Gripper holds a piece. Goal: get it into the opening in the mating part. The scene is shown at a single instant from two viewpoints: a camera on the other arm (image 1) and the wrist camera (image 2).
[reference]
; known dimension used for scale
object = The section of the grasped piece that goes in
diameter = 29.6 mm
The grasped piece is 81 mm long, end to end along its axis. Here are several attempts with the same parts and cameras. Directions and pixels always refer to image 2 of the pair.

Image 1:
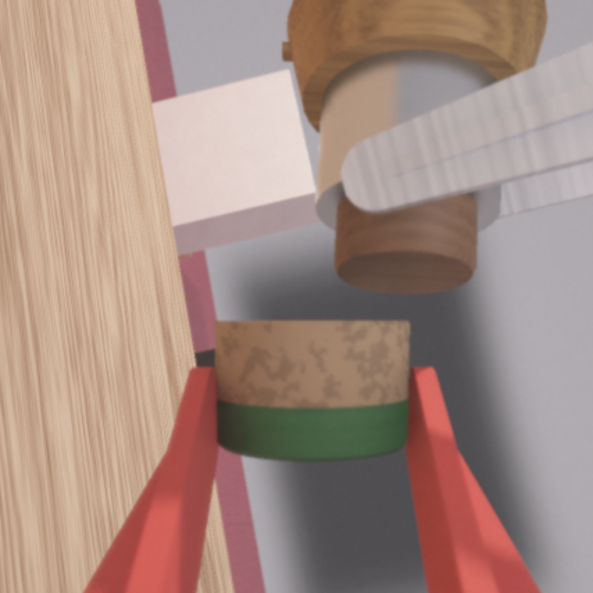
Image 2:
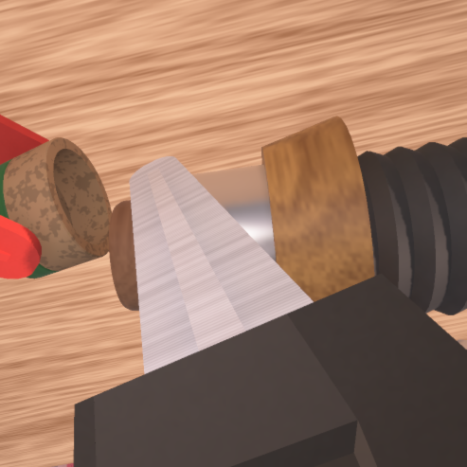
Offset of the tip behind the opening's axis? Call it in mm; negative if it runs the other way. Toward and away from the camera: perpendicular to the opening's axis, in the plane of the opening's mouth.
-9.0
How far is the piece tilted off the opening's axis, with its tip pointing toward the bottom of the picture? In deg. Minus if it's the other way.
-13
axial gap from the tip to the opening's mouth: 9.6 mm

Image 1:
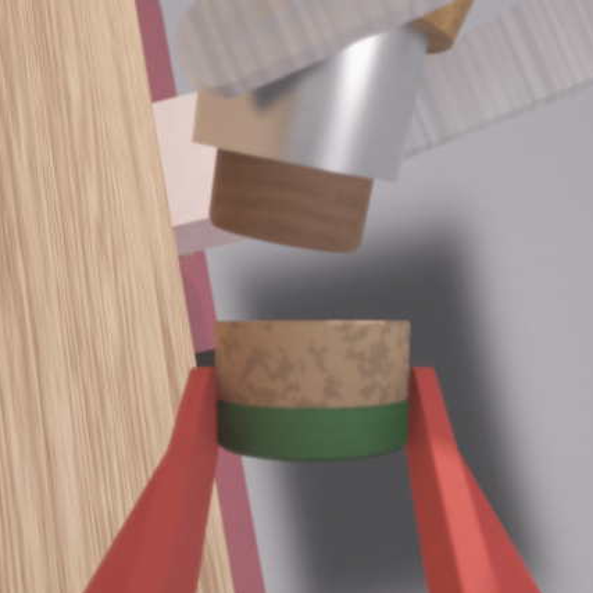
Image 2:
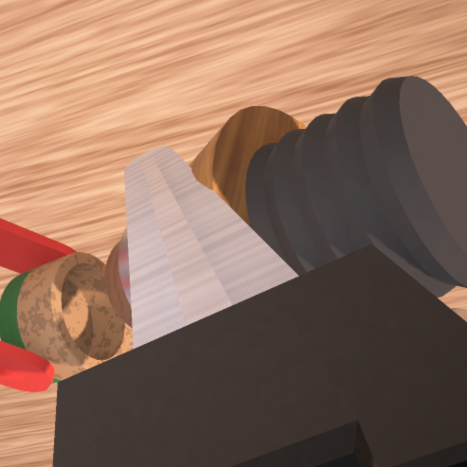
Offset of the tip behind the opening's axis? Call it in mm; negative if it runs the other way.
4.6
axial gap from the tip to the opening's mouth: 16.3 mm

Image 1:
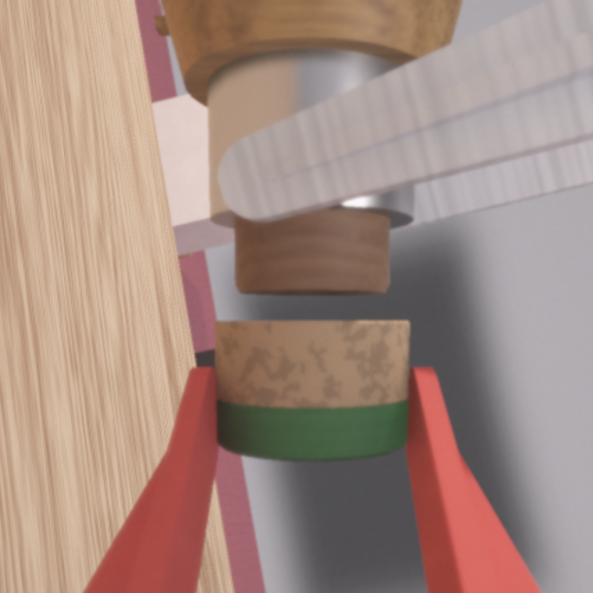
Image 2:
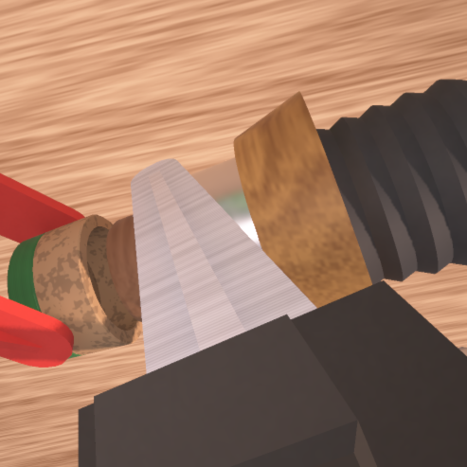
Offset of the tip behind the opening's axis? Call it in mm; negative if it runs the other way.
0.0
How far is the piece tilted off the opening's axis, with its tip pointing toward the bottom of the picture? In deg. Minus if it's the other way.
0
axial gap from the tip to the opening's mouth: 5.3 mm

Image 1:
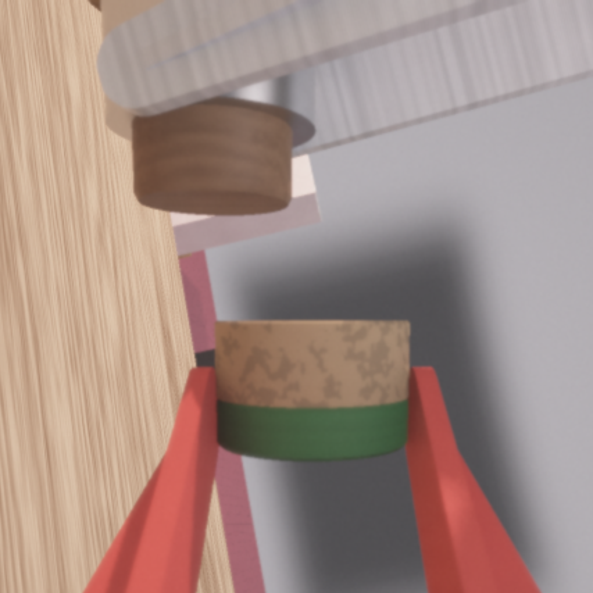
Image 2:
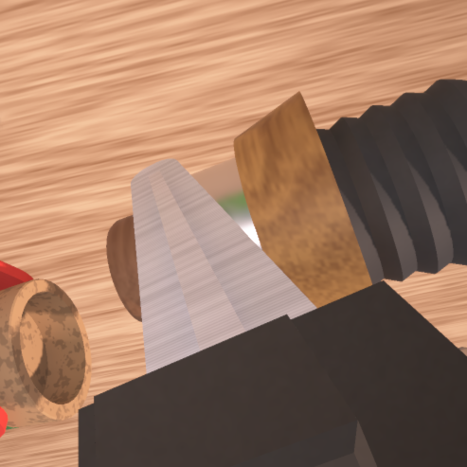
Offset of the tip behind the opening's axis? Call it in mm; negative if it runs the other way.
12.7
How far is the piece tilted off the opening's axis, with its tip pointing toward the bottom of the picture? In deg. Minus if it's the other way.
0
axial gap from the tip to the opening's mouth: 22.0 mm
